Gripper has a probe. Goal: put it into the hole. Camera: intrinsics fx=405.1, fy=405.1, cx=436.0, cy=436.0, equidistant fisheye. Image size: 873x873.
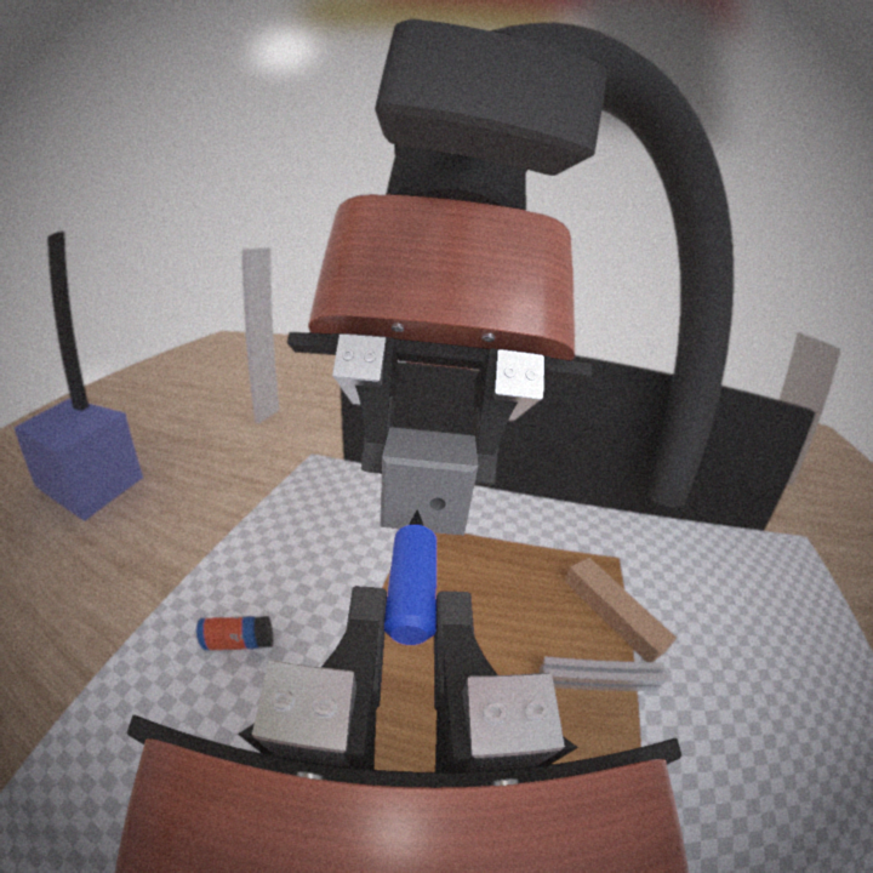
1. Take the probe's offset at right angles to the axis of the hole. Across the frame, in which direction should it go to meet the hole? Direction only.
right

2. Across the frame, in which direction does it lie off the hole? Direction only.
left

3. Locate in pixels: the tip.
[417, 510]

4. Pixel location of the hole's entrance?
[437, 504]

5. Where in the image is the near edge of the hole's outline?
[438, 497]

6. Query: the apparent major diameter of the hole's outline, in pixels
16 px

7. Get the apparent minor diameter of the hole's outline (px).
12 px

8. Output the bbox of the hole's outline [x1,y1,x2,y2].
[429, 497, 445, 510]

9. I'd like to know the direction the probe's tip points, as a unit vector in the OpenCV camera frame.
[0.01, -0.49, 0.87]

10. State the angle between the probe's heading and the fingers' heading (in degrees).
4°

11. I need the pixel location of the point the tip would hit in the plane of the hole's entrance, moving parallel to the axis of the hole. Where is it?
[418, 500]
